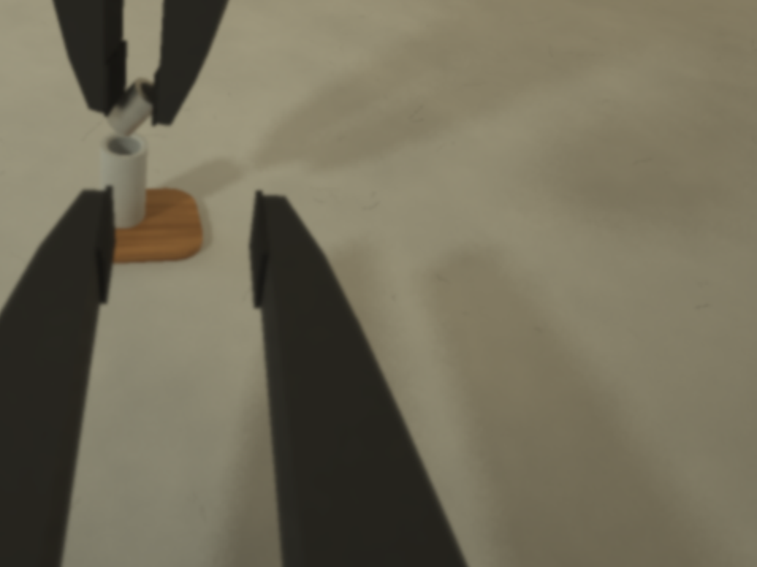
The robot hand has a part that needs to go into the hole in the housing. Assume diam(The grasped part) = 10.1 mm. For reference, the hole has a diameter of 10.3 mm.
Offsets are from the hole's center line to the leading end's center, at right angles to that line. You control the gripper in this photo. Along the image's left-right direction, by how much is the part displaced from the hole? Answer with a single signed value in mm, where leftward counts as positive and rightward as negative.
+1.4 mm
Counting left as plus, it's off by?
1.4 mm
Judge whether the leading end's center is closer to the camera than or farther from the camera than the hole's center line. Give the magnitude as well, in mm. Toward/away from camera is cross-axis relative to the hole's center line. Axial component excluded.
4.0 mm closer
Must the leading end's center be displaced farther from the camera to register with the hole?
yes
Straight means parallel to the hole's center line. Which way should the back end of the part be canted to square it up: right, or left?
It should be canted left.
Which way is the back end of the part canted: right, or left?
It's canted right.
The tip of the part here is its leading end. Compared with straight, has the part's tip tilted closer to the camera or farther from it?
Farther from the camera.
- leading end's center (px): [120, 122]
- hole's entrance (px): [124, 144]
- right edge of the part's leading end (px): [134, 129]
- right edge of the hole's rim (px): [141, 144]
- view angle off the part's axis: 54 deg
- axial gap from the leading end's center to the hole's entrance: 10.6 mm
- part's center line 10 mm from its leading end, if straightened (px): [120, 92]
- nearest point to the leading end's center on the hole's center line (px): [125, 114]
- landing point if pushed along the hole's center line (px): [119, 151]
